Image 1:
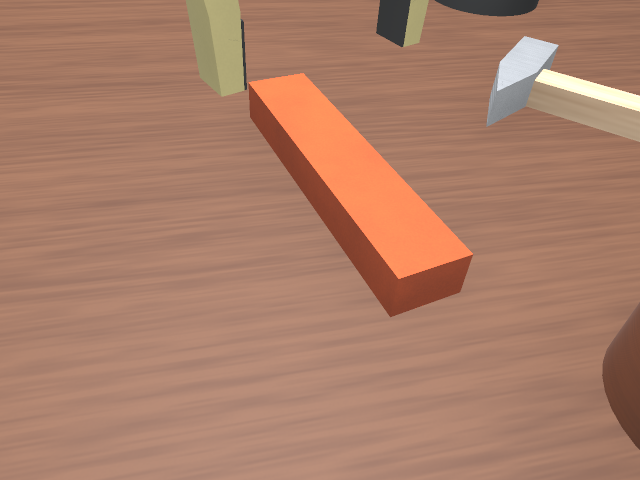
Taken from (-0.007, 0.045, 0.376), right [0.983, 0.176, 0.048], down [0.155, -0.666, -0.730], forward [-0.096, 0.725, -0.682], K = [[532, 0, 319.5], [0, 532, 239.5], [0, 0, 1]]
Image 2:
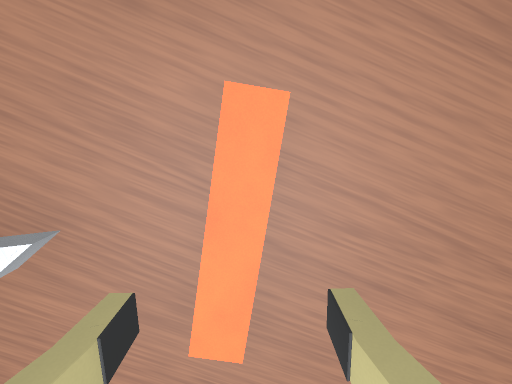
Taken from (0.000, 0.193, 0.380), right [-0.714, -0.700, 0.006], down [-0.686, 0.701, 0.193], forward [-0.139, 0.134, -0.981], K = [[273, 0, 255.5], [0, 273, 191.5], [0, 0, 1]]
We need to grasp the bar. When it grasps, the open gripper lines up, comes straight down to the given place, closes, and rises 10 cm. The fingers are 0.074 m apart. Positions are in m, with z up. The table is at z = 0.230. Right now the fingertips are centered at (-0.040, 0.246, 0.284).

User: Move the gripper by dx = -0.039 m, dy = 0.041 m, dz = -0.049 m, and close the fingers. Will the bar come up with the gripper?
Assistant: Yes.

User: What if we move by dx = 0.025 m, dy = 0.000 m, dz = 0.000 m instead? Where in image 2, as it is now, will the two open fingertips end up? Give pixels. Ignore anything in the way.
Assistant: (85, 270) and (281, 266)

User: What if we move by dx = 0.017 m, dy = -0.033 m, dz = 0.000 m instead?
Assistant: (159, 226) and (361, 222)

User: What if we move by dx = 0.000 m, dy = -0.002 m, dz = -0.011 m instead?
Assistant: (150, 293) and (323, 290)
